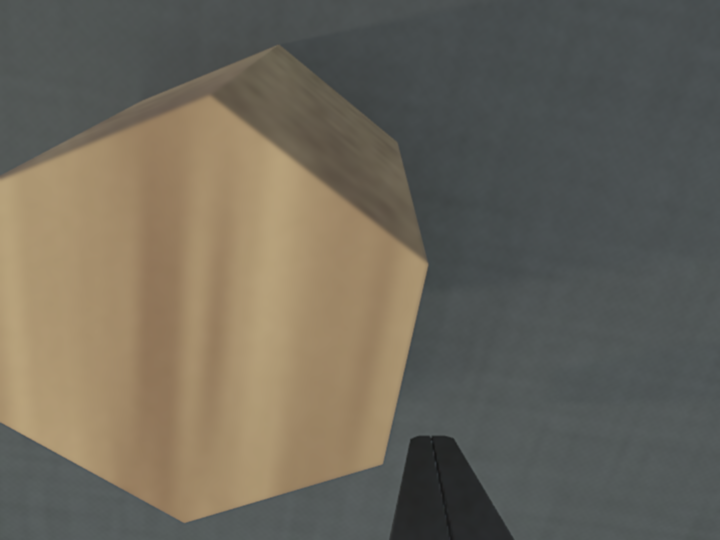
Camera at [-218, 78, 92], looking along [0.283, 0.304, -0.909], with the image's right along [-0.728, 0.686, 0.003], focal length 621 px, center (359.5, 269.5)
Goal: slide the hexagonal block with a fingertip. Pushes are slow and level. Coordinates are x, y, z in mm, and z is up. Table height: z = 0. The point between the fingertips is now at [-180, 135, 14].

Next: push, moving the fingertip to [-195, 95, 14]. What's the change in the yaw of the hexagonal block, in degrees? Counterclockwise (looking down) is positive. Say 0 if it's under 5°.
18

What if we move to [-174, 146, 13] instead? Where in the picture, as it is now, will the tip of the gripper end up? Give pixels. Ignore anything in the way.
[441, 504]

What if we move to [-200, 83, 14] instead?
[275, 126]
